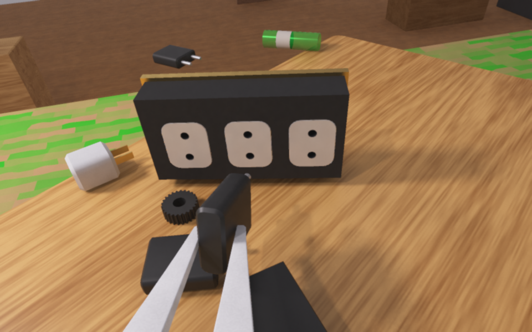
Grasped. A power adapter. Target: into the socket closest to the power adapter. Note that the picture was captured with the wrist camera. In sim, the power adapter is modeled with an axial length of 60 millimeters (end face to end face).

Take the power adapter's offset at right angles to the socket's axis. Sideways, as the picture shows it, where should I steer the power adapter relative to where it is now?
Further left
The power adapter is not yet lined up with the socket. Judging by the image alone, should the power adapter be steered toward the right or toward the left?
Toward the left
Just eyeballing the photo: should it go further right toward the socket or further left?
It should go further left.
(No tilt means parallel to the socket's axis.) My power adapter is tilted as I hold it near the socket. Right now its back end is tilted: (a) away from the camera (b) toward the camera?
b
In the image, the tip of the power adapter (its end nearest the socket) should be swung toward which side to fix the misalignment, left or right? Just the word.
left
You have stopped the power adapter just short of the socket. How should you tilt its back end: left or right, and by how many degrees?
Right, 14°
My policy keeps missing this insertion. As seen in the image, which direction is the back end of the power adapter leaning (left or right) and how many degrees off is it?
Left, 14 degrees
